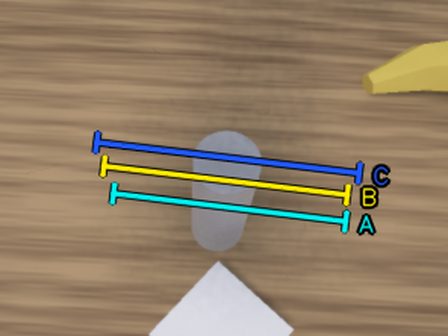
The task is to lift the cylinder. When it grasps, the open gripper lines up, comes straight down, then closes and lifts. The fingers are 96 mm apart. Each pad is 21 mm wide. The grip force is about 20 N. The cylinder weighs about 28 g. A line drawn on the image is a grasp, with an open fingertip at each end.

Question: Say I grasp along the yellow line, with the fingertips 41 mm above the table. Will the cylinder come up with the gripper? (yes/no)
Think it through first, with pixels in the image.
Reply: Open fingertips: [104, 166] and [347, 194]
Way in: clear.
The fingers overlap it by 31 mm from their tips.
Width at the pads: 22 mm
Once gripped, the pads press on it head-on.
Weight: about 28 g
Center of mass: [221, 198], 5 mm horizontally from the middle of where it's gripped
The pads can hold that.
Answer: yes
